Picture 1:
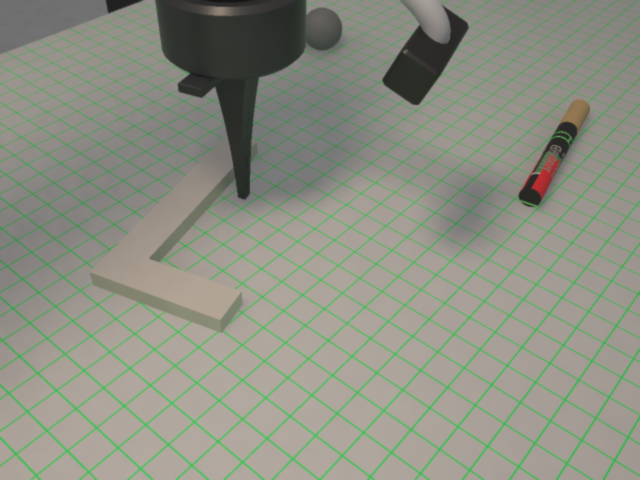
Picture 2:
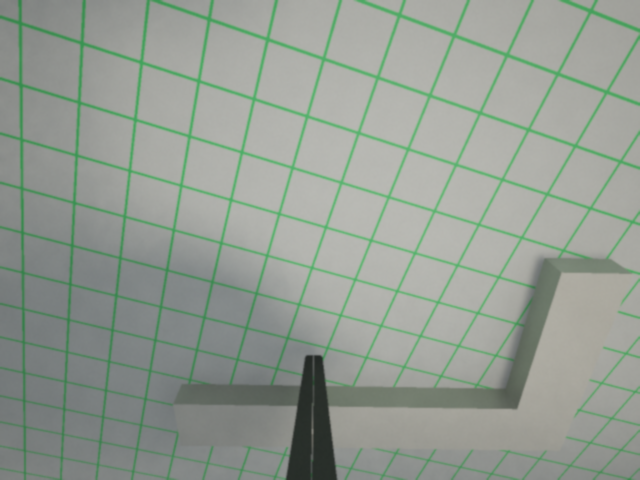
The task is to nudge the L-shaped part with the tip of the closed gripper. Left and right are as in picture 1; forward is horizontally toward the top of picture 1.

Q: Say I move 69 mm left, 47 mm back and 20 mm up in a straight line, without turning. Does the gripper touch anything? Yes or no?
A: No
